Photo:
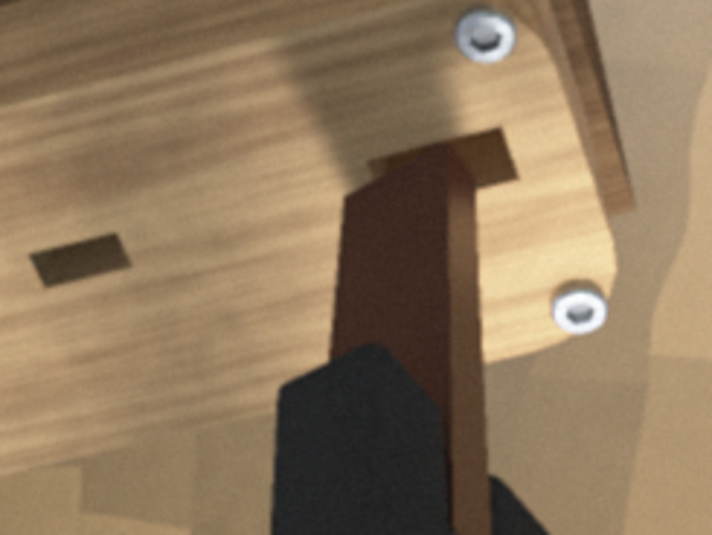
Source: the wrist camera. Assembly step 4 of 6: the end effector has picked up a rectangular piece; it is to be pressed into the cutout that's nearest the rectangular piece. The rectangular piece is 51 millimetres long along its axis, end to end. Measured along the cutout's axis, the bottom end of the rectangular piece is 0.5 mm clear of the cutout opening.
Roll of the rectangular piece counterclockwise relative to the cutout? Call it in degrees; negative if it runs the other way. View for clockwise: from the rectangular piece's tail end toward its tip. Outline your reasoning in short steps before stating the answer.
Across its tip, its midline runs from (365, 206) to (453, 158)
Matched to the cutout, that would run from (358, 195) to (459, 170)
So it's rolled about 16° counterclockwise
So: 16

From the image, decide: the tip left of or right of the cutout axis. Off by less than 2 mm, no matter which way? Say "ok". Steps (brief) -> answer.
Tip at (409, 182), cutout at (443, 169)
Gap along the axis ≈ 0.5 mm
Pushed straight in, it lands at (409, 179)
Its miss has a component of 34.8 px left
Scale that way ≈ 9.69 px/mm
Offset = 34.8 / 9.69 = 3.6 mm
So: left

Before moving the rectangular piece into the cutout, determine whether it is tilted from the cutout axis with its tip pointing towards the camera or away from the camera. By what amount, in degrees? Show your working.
If it were straight, the rectangular piece would be seen about 40° from end-on
It's seen about 34° from end-on
Its tail end leans 40 - 34 = 6° towards the camera, so its tip points away from the camera
So: 6° away
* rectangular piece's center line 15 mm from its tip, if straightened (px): (413, 290)
